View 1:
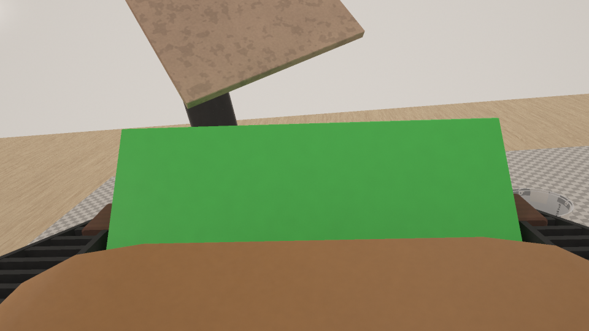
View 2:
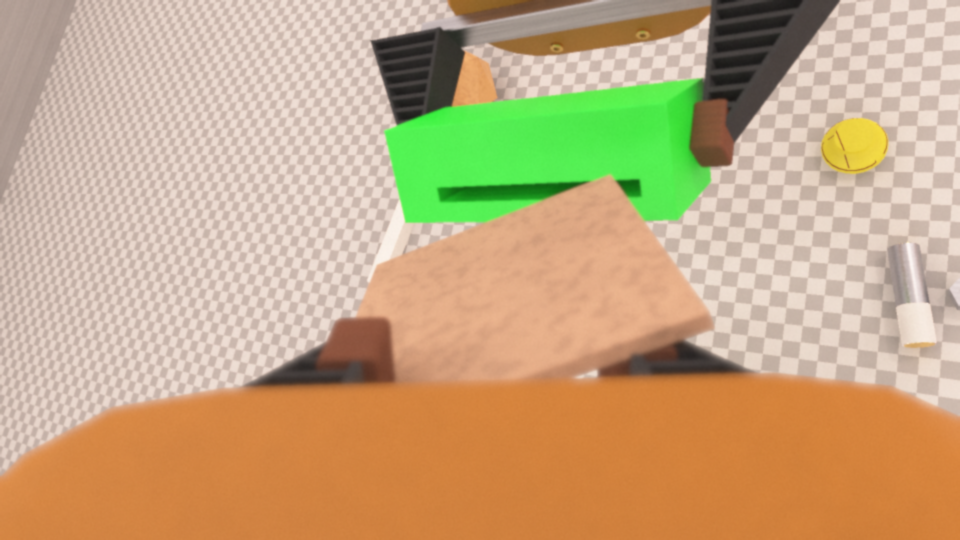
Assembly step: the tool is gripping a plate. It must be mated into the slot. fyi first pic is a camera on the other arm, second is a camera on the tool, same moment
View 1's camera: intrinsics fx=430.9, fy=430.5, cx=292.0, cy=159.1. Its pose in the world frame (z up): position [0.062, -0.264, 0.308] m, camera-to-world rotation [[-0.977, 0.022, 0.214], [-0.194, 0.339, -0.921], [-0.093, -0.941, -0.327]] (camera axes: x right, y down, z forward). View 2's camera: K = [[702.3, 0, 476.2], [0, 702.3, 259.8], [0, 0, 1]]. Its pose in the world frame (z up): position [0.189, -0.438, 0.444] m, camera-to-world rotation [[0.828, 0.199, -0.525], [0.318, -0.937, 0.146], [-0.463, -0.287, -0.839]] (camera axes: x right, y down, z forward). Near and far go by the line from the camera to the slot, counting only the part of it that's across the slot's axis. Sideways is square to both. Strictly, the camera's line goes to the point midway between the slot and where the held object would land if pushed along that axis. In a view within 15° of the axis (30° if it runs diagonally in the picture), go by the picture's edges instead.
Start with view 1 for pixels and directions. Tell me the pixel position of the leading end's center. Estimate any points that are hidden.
[282, 67]
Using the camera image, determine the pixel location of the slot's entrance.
[295, 154]
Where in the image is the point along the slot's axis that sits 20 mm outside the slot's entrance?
[294, 94]
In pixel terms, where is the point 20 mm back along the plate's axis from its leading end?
[252, 24]
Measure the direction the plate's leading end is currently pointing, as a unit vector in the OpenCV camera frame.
[0.51, 0.80, -0.32]
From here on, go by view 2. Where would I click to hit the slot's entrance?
[530, 191]
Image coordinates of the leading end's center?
[492, 225]
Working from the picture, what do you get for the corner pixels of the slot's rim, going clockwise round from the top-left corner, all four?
[436, 187], [640, 178], [642, 197], [439, 202]
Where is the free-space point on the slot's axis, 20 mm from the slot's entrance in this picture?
[498, 213]
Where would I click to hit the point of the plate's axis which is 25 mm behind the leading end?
[494, 258]
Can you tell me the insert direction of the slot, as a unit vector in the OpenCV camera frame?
[0.51, -0.37, 0.78]
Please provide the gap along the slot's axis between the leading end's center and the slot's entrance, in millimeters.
30
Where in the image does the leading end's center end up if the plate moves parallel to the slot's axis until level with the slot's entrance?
[542, 191]
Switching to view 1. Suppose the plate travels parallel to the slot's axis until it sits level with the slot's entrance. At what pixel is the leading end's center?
[283, 154]
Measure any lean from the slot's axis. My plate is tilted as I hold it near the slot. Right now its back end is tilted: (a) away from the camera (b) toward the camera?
a
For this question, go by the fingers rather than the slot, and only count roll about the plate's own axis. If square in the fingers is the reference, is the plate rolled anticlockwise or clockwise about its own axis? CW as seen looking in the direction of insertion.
Anticlockwise
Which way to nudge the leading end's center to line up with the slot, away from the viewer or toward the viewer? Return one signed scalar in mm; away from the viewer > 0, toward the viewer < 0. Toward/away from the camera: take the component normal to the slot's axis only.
0
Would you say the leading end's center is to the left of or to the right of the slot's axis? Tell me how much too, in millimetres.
4 mm left
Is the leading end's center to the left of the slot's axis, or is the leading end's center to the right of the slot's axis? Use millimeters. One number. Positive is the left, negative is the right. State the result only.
4
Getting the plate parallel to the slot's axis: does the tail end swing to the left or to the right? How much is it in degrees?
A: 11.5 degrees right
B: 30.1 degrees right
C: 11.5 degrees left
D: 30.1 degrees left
B
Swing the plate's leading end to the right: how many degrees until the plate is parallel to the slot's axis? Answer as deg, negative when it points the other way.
-30.1
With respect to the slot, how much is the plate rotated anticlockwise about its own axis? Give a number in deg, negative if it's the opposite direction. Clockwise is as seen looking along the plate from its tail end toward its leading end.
11.3
